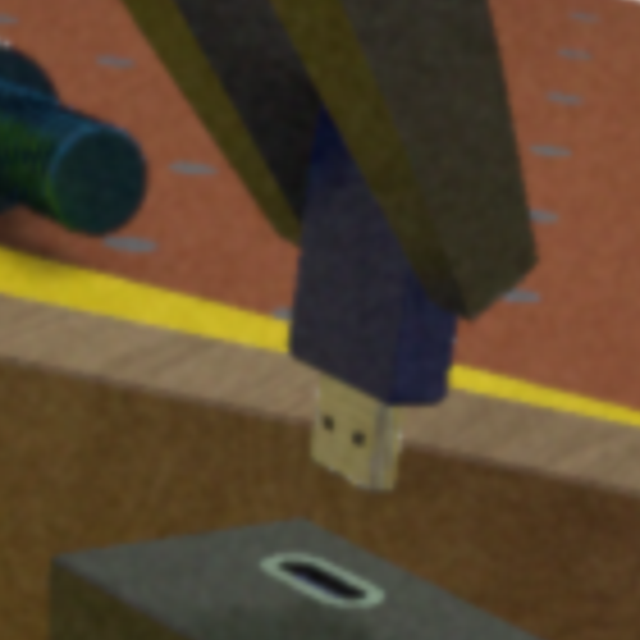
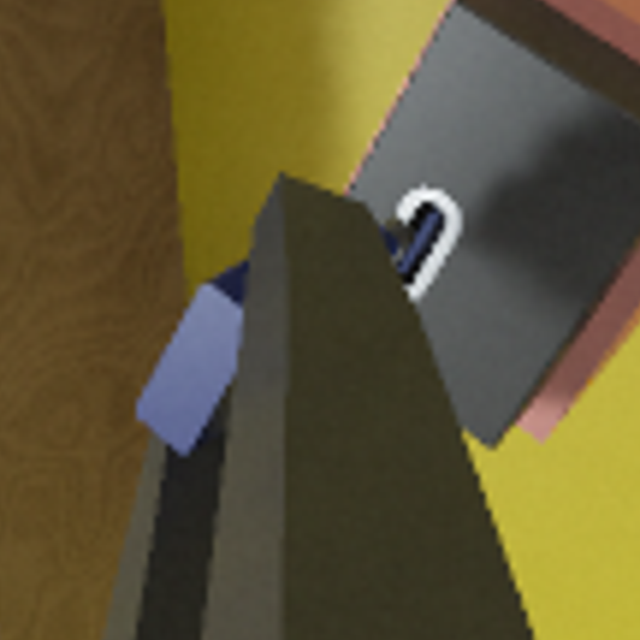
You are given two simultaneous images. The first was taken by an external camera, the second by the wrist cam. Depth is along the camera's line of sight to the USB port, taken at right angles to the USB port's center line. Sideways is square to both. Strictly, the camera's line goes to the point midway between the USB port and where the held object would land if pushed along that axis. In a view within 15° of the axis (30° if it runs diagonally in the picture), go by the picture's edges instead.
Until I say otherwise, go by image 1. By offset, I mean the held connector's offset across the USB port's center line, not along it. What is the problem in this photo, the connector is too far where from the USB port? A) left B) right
B
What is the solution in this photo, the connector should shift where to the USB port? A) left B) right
A
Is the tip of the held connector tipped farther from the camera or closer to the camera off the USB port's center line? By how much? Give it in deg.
Closer, 1°
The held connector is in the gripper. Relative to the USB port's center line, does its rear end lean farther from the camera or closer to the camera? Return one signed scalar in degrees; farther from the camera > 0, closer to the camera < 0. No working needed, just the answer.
1
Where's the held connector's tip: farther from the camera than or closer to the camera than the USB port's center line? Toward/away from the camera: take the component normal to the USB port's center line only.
Closer
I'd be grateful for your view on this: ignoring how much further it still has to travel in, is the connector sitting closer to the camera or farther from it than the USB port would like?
closer
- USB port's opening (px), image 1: (322, 580)
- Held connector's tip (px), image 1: (351, 474)
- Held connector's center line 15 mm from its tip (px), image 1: (380, 269)
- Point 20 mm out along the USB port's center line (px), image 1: (341, 314)
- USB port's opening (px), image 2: (414, 245)
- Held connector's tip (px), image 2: (382, 258)
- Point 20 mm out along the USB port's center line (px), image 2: (308, 331)
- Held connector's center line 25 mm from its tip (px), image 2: (214, 359)
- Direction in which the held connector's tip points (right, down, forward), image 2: [0.51, -0.26, 0.82]
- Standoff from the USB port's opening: 9 mm
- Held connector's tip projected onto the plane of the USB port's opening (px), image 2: (426, 223)
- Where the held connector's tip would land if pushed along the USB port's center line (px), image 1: (342, 591)
